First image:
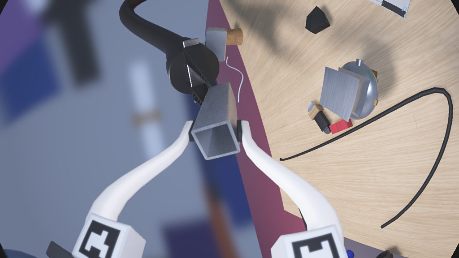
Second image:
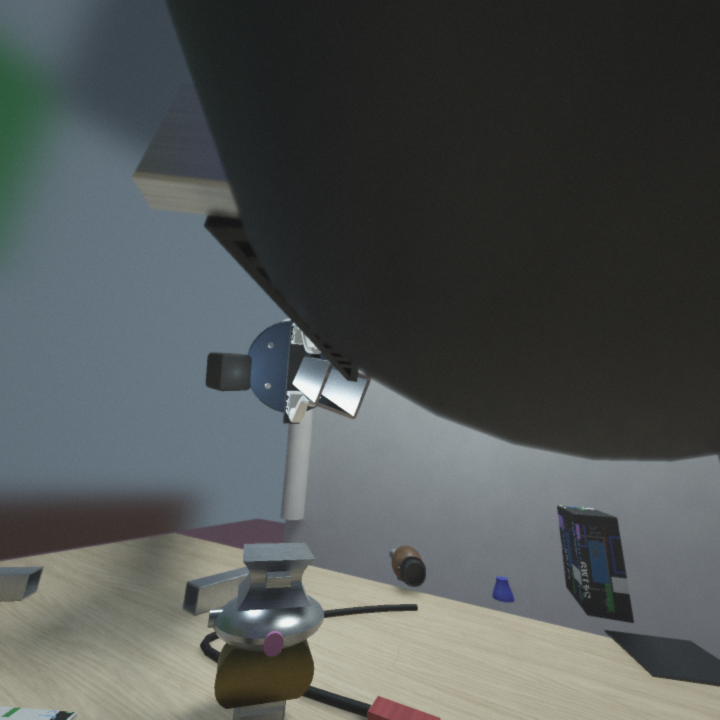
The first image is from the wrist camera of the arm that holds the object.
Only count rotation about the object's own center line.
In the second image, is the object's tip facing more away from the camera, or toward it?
Toward

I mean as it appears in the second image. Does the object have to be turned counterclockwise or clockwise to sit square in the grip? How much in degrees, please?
Counterclockwise, 18 degrees

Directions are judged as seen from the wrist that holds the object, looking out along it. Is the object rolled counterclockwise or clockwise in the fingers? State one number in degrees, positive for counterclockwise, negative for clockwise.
+18

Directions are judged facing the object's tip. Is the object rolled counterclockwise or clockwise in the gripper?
Clockwise
